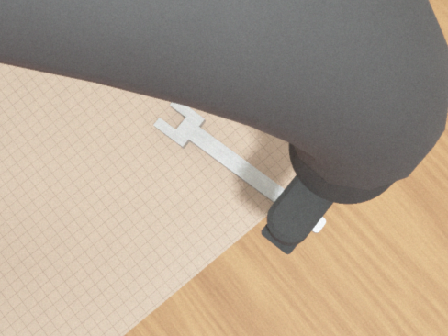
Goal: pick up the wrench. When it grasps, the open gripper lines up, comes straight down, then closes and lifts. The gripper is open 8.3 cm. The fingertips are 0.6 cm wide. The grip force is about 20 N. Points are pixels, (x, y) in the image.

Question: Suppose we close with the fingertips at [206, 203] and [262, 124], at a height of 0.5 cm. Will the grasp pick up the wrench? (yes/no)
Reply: yes
